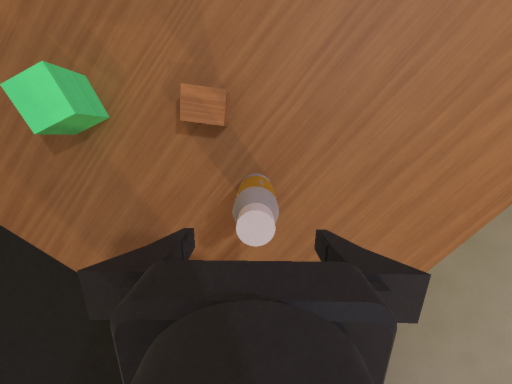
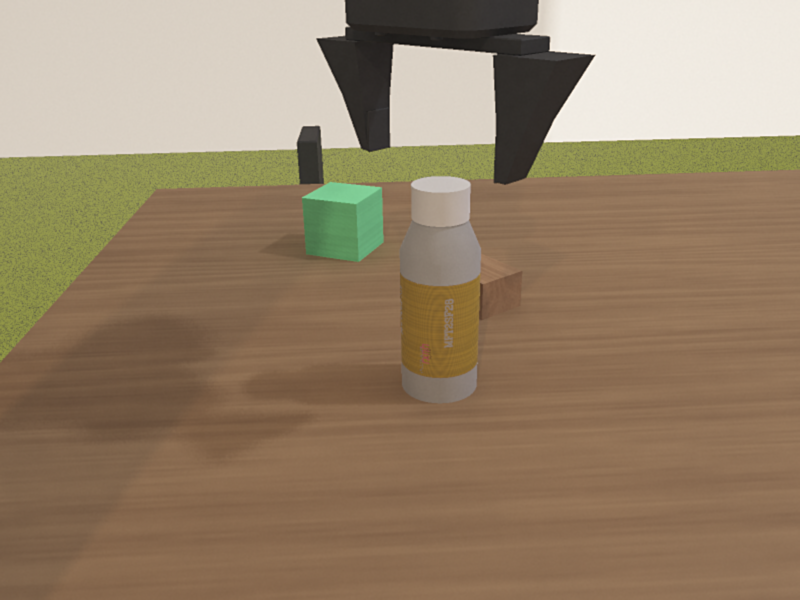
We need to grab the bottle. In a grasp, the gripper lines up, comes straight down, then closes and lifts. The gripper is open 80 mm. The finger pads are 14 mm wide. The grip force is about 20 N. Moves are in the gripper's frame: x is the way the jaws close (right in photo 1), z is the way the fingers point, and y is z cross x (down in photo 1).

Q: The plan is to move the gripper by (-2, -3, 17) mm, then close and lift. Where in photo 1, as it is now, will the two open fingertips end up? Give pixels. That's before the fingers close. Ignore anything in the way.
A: (198, 222) and (306, 224)

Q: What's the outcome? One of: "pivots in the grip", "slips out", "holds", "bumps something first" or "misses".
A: holds
